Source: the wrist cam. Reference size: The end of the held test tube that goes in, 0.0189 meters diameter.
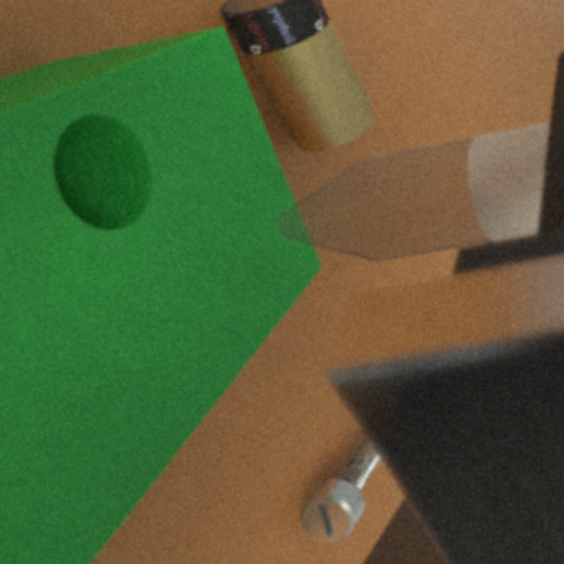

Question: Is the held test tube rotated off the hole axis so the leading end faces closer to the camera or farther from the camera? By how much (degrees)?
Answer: 0°
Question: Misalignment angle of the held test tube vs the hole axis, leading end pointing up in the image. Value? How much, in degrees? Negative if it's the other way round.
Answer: 0
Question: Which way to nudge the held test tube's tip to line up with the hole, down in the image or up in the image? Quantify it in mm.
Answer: 16.3 mm up
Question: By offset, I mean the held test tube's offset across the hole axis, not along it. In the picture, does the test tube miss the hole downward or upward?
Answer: It misses downward in the picture.
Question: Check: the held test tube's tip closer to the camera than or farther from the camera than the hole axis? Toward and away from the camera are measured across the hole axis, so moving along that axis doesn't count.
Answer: closer
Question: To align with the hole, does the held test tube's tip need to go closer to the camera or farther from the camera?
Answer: farther
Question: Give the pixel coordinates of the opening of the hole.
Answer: (106, 172)
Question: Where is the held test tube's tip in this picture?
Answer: (284, 226)
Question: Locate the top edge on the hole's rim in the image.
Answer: (95, 114)
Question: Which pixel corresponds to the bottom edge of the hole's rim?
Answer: (118, 229)
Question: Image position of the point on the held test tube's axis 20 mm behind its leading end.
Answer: (389, 206)
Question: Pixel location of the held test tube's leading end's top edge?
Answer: (282, 213)
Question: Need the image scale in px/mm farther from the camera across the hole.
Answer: 4.2
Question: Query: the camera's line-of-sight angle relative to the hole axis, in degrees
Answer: 50
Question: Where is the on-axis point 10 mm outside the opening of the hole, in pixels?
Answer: (155, 162)
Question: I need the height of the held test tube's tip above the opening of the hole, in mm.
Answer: 35.9
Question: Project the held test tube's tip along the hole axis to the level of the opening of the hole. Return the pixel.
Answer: (101, 260)
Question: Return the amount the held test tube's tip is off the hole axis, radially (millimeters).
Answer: 17.2
